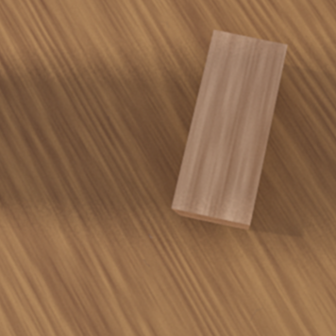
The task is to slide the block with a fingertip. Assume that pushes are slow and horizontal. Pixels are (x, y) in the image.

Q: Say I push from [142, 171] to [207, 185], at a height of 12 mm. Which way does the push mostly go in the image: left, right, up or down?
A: right

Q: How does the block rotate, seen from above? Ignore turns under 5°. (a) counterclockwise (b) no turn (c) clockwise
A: a
